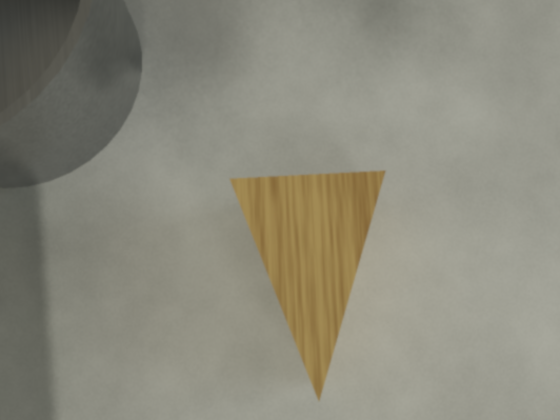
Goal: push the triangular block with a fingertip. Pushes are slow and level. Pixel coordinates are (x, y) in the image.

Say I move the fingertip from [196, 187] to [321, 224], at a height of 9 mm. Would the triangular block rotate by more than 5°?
Yes
